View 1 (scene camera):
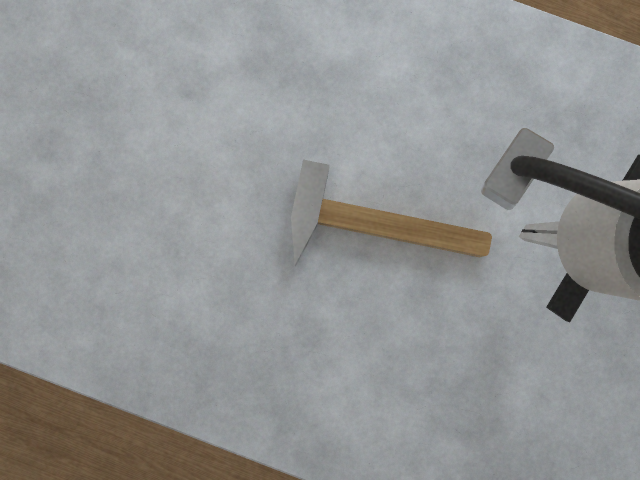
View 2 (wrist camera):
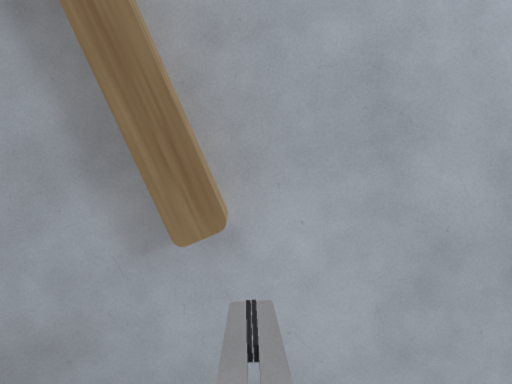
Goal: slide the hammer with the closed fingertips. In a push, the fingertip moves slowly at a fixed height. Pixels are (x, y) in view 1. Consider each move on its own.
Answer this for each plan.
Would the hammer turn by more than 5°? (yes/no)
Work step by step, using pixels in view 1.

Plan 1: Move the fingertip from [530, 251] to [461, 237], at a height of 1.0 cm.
Center of mass: [317, 207]
Looking along the push, its line passes 0.1 cm left of the center of mass.
That leaves almost no lever to turn it.
Answer: no

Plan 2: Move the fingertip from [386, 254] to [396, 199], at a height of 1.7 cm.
Center of mass: [317, 207]
Looking along the push, its line passes 7.3 cm right of the center of mass.
Pushing on the right turns it counterclockwise.
Answer: yes
